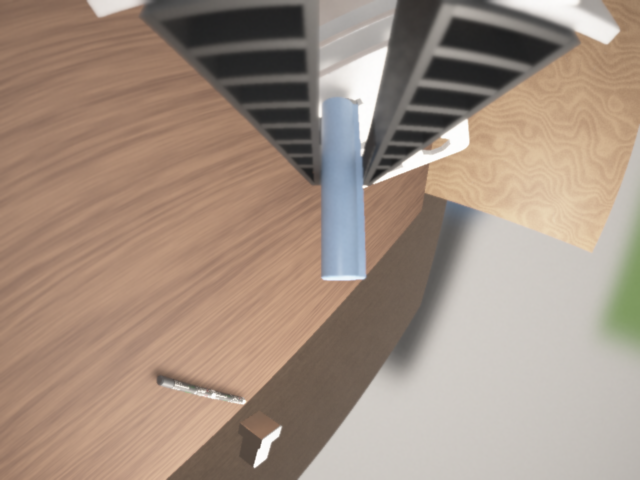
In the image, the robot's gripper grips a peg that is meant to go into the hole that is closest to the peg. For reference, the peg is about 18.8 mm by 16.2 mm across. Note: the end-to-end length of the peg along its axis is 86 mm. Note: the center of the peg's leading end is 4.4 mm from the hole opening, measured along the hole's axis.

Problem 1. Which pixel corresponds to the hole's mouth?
[342, 109]
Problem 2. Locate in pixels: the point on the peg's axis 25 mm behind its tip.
[338, 148]
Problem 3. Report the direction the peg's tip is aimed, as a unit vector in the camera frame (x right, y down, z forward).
[0.00, -0.98, 0.20]
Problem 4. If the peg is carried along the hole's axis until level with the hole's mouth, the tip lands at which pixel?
[334, 99]
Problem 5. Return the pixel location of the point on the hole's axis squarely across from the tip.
[344, 115]
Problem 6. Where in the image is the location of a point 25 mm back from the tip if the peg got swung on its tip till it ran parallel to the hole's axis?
[350, 144]
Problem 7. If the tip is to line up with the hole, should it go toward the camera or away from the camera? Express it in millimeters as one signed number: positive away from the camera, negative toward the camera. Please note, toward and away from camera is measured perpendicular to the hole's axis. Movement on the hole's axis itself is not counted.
10
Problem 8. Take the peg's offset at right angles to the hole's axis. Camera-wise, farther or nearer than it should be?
Nearer
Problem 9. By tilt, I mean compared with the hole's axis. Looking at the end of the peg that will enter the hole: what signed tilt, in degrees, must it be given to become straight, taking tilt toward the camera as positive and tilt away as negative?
-3°
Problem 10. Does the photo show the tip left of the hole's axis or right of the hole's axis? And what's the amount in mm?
Left, 2 mm
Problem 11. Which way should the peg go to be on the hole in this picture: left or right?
right
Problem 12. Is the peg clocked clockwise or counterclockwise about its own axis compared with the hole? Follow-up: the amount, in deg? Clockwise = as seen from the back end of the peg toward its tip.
Clockwise, 26 degrees
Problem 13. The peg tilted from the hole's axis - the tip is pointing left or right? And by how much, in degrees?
Right, 14 degrees
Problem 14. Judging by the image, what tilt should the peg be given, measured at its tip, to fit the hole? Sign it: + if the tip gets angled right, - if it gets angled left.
-14°
